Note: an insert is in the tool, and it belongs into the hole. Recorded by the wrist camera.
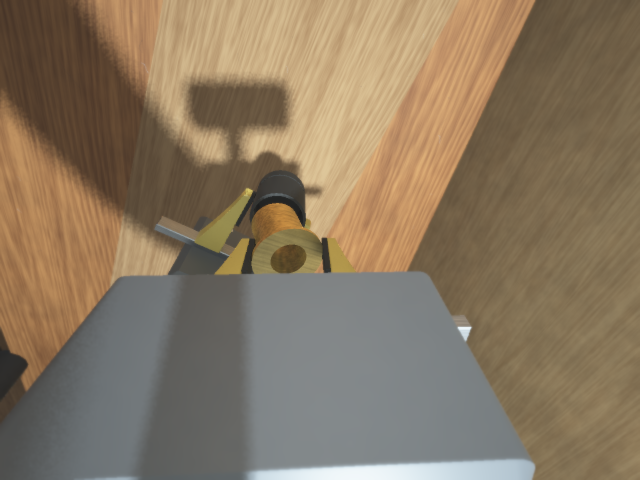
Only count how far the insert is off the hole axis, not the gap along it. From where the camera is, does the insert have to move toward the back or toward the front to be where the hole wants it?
back
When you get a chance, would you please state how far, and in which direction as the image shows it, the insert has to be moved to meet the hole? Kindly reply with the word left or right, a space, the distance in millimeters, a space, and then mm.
right 1.1 mm
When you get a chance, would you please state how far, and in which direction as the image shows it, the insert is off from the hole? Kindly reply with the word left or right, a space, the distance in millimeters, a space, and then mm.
left 1.1 mm
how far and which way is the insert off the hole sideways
1.1 mm left
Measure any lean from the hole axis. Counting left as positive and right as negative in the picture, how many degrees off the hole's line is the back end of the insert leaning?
-16.3°
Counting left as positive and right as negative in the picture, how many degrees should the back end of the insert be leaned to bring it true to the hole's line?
16.3°
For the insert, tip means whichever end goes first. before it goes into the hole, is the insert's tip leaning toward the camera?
yes
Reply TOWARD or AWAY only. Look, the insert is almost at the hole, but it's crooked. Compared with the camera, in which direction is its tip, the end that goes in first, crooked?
TOWARD
